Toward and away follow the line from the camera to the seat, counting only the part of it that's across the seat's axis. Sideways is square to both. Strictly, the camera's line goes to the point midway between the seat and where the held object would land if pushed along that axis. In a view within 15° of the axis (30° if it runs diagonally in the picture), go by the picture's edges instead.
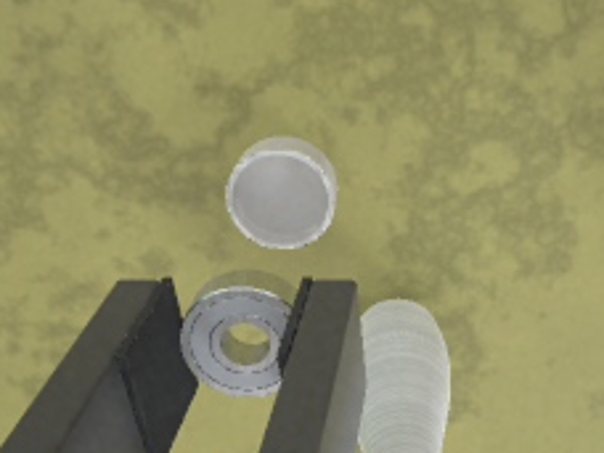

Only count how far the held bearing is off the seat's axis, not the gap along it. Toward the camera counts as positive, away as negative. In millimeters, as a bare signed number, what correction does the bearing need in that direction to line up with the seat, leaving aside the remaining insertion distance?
4.7

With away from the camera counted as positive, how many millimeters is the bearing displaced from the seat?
4.7 mm

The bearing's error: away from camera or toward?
Away from the camera.

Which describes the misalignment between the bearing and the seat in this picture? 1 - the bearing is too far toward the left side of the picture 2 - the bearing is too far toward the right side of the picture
2
